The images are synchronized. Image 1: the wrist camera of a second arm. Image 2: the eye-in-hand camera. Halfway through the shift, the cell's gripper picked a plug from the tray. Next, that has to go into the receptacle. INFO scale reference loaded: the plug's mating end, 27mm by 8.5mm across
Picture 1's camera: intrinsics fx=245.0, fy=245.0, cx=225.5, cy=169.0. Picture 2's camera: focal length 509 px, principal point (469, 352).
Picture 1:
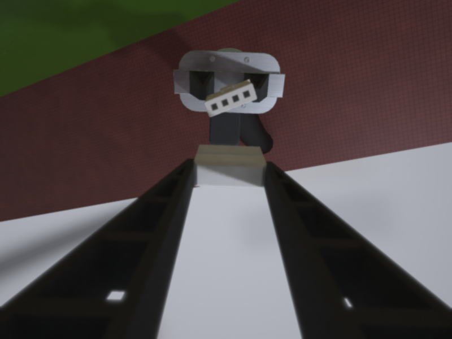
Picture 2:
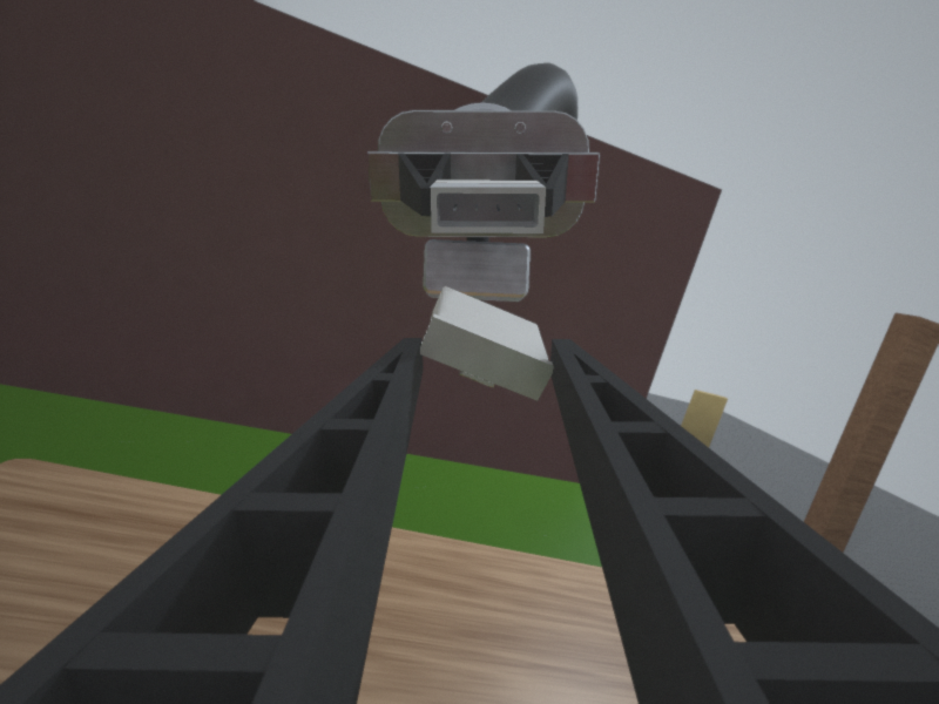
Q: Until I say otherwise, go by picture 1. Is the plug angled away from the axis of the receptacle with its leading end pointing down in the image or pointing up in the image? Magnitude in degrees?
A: 0°
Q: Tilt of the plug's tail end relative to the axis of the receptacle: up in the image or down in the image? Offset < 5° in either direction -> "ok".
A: ok
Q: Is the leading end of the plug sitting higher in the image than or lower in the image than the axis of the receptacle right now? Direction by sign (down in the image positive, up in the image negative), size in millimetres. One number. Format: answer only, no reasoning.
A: -26.2
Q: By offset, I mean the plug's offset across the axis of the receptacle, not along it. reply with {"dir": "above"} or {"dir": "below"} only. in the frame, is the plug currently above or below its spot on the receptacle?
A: {"dir": "above"}
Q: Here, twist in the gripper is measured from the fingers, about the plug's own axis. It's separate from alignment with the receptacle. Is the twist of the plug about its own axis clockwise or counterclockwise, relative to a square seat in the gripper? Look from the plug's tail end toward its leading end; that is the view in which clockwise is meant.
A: Clockwise
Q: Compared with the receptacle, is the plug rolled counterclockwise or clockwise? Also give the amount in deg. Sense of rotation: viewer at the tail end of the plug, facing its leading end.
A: Clockwise, 23°
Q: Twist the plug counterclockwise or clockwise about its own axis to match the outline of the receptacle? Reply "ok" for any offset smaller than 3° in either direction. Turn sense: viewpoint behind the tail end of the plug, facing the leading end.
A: Counterclockwise
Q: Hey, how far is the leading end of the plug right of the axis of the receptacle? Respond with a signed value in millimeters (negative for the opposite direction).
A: +0.5
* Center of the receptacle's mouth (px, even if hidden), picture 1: (229, 156)
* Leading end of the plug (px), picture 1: (230, 100)
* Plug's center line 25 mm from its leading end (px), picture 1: (229, 95)
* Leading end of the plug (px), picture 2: (485, 319)
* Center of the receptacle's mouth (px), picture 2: (487, 210)
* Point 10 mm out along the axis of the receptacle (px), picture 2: (488, 215)
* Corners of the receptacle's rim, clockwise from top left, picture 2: (436, 193), (539, 193), (537, 227), (437, 226)
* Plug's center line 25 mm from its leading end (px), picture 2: (486, 356)
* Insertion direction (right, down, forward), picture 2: [0.01, -0.39, 0.92]
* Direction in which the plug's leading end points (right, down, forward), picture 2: [0.01, -0.38, 0.92]
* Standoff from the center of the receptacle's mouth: 13.6 mm
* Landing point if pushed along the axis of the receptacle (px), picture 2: (484, 303)
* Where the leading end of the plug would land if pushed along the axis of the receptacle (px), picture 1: (230, 104)
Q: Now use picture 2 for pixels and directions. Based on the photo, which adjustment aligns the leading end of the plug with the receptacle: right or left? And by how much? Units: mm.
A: Right, 0.6 mm
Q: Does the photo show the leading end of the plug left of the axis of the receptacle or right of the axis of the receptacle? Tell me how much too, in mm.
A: Left, 0.6 mm
